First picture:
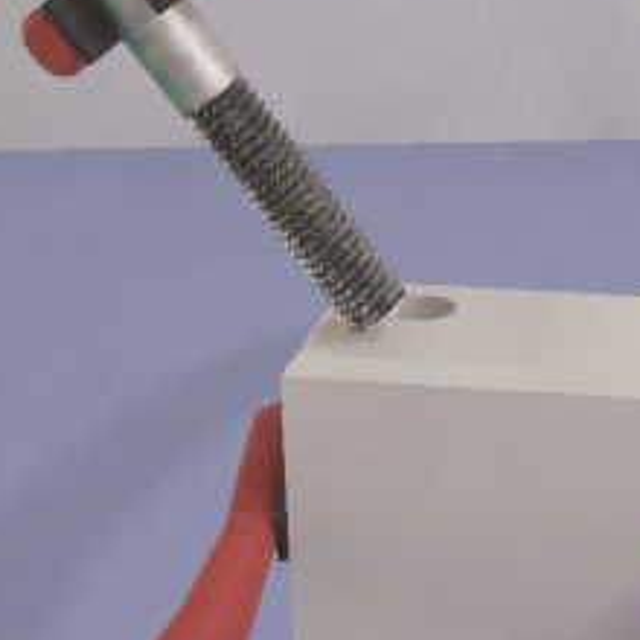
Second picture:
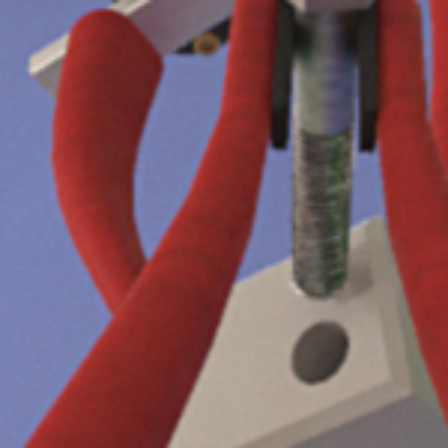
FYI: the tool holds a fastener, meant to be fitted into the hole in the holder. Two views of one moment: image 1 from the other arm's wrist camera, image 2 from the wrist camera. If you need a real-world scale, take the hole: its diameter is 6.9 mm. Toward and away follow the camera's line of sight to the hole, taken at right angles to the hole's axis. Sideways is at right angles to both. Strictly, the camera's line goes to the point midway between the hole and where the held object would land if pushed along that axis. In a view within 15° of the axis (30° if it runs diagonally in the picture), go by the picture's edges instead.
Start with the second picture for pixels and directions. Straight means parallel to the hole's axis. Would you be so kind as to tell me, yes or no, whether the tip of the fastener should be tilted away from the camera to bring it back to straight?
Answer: No
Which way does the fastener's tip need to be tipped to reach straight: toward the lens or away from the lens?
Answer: Toward the lens, by 13°.
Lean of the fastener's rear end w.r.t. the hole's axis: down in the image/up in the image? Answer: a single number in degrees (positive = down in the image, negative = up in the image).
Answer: -32
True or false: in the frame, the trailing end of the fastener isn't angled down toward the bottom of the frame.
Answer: True
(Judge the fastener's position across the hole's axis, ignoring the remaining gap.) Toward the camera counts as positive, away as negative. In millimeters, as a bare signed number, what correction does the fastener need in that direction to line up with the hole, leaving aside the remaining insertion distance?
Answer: 4.7
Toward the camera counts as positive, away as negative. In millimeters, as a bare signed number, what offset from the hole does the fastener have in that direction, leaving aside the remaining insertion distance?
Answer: -4.7
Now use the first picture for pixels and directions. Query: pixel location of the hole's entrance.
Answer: (417, 307)
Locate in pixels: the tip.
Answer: (380, 313)
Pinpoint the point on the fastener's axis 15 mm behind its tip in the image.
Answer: (268, 166)
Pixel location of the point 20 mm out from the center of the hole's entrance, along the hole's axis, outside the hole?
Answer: (416, 75)
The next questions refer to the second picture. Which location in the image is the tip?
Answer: (318, 280)
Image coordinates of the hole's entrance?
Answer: (319, 352)
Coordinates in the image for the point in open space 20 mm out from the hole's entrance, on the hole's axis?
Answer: (205, 258)
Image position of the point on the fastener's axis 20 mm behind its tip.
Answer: (323, 130)
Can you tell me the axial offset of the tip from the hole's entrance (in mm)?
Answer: 1.7
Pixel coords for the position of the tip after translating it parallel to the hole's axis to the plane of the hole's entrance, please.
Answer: (327, 288)
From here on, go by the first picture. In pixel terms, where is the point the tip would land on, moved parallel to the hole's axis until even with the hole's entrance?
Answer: (380, 332)
